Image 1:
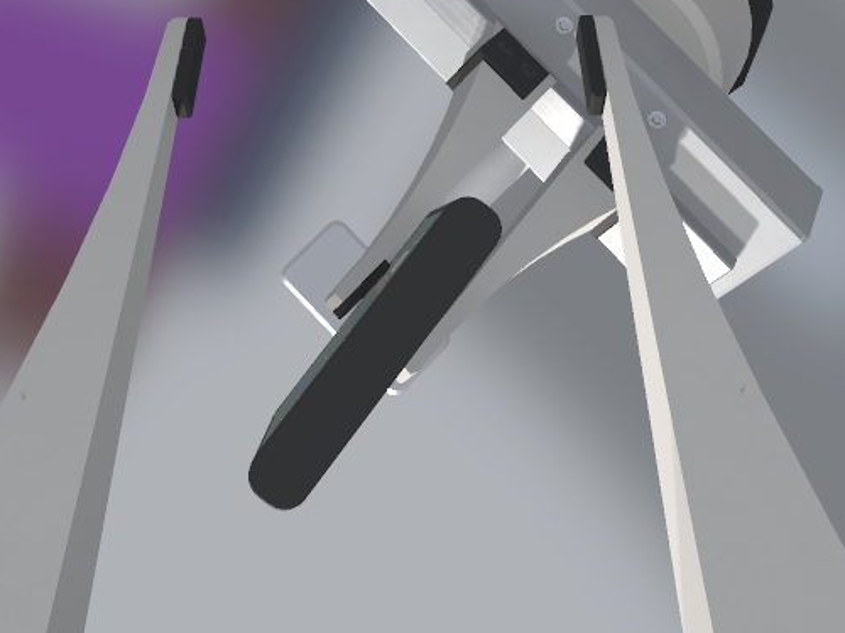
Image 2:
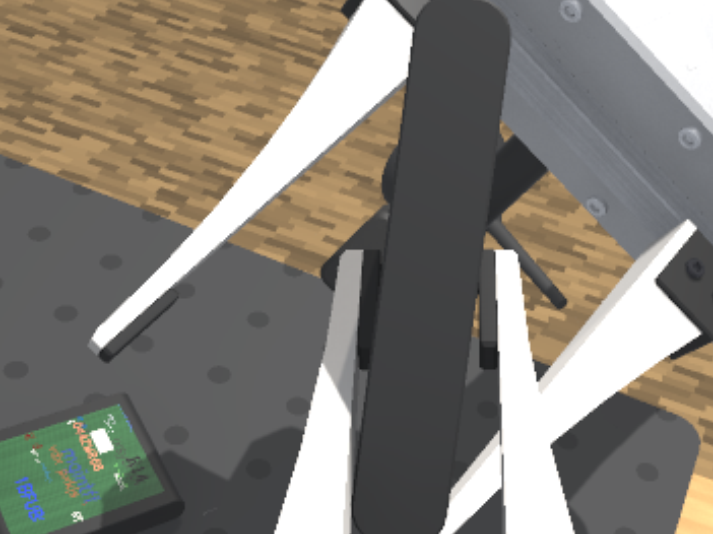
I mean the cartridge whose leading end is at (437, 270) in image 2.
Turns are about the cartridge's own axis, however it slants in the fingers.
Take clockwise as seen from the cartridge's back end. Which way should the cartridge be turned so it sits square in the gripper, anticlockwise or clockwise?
anticlockwise
